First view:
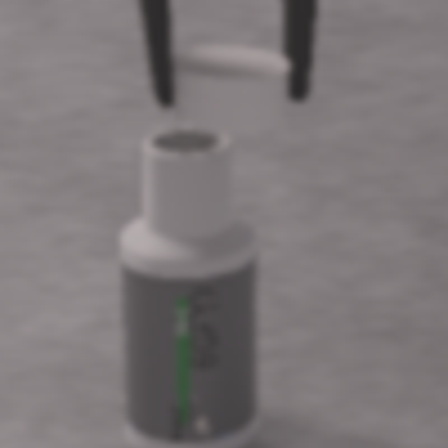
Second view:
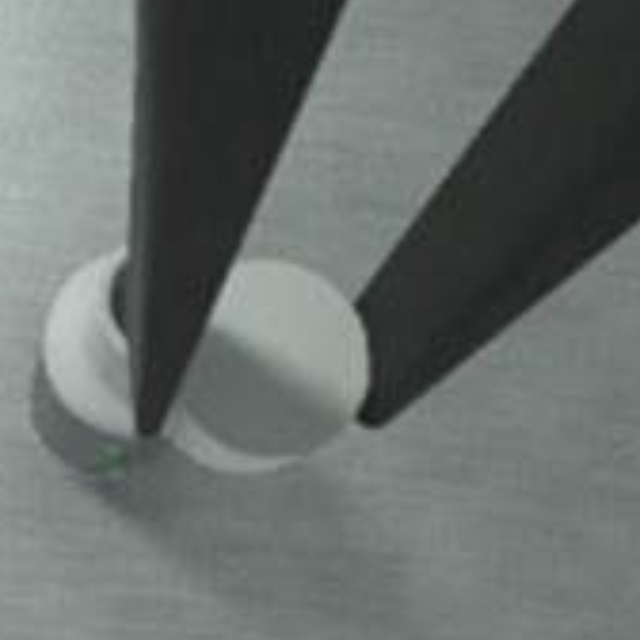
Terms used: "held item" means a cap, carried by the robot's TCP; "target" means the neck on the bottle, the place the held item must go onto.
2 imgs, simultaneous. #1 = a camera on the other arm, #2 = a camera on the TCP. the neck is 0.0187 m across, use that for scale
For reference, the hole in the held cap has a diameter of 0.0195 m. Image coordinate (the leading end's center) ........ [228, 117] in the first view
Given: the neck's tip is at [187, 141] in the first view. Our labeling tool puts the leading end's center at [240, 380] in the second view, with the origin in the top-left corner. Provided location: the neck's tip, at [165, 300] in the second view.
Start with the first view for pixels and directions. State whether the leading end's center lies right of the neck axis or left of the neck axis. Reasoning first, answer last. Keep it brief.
Leading end at [228, 117], neck at [187, 141]
Gap along the axis ≈ 9.2 mm
Pushed straight on, it lands at [228, 160]
Its miss has a component of 40.9 px right
Scale that way ≈ 4.89 px/mm
Offset = 40.9 / 4.89 = 8.4 mm
=> right

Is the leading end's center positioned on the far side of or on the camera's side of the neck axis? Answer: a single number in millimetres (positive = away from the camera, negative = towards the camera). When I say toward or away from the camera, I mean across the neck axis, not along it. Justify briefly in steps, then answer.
The first view: leading end at [228, 117], neck at [187, 141]
The second view: leading end at [240, 380], neck at [165, 300]
Let g be the gap along the axis, d the offset away from the first view's camera, and s the offset to the right in the first view
s ≈ 8.4 mm
In the first view it looks 4.6 mm out along the axis: 0.95 g + 0.32 d = 4.6
In the second view it looks -3.9 mm out along the axis: 0.33 g + 0.84 d + 0.43 s = -3.9
Solving: g = 9.1 mm, d = -12.5 mm
=> -12.5
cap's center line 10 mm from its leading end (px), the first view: [230, 69]
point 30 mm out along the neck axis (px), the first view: [185, 2]
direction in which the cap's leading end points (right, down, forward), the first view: [-0.08, 0.96, 0.26]
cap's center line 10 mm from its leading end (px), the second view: [265, 361]
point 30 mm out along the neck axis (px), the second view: [213, 219]
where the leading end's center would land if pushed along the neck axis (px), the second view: [223, 396]

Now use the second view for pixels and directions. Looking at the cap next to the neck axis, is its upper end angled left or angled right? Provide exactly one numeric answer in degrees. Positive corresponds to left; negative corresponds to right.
-3
